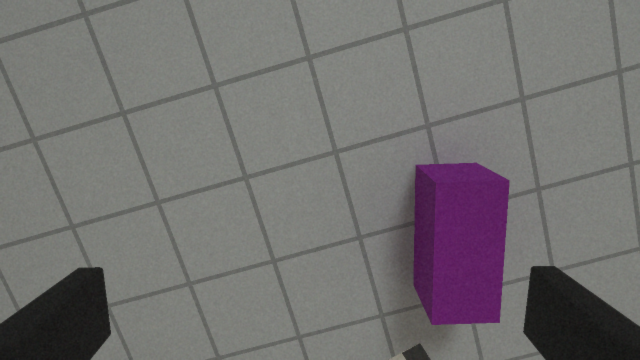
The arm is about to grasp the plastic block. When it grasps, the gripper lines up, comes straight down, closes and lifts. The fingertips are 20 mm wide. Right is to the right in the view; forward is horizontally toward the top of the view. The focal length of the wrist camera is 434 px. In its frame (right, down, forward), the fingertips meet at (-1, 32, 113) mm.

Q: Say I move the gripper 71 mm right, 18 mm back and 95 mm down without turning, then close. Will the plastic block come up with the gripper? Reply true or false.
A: true
